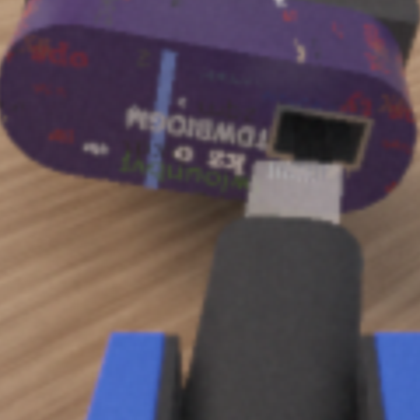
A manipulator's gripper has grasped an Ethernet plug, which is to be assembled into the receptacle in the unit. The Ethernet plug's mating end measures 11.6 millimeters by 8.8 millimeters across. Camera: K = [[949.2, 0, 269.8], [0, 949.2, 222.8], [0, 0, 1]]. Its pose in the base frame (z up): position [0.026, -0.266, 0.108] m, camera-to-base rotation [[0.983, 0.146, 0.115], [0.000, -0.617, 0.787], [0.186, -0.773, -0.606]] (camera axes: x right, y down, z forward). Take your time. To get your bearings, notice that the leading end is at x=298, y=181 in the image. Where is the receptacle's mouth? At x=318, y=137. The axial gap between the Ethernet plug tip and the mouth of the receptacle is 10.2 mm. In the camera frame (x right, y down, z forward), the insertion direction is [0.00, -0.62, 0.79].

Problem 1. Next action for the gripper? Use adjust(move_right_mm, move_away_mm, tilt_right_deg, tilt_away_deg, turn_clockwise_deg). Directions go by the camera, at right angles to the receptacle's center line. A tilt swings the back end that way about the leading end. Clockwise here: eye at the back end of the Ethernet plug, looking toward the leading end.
adjust(3.2, -0.1, 6, -1, 11)

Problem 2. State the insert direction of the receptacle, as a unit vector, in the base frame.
[0.00, 1.00, 0.00]

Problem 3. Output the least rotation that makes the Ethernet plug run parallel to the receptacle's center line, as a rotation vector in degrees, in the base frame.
[-2, 0, 5]

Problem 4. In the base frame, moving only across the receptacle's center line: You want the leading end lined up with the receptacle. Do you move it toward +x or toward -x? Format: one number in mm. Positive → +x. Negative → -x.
3.1
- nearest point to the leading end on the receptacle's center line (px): x=321, y=178
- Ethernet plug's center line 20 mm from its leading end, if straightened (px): x=302, y=278
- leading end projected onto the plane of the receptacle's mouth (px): x=296, y=139
